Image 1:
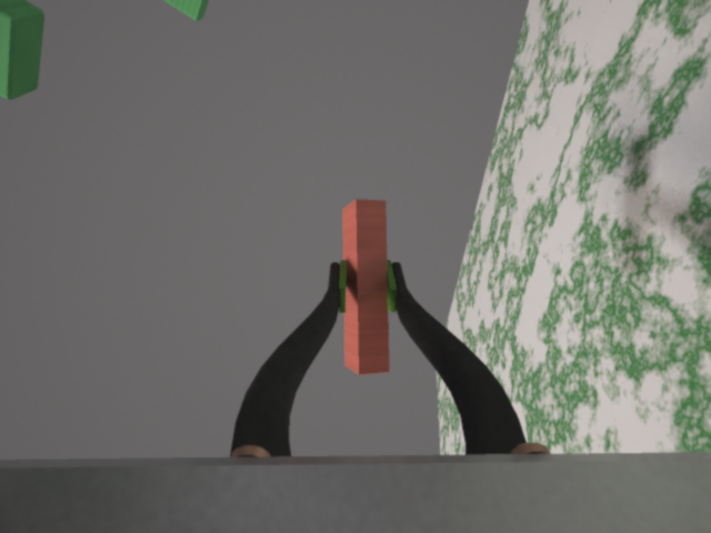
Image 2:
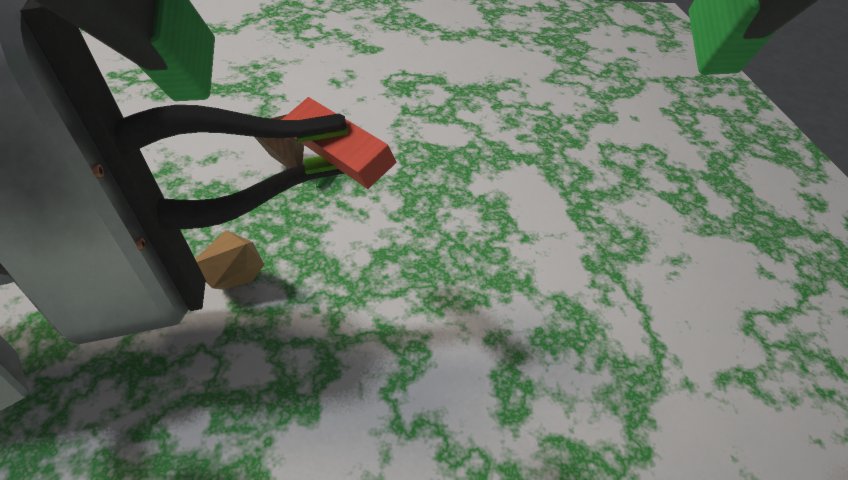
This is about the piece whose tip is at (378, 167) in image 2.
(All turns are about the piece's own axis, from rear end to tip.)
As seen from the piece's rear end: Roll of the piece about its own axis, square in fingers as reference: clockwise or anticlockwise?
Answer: Clockwise
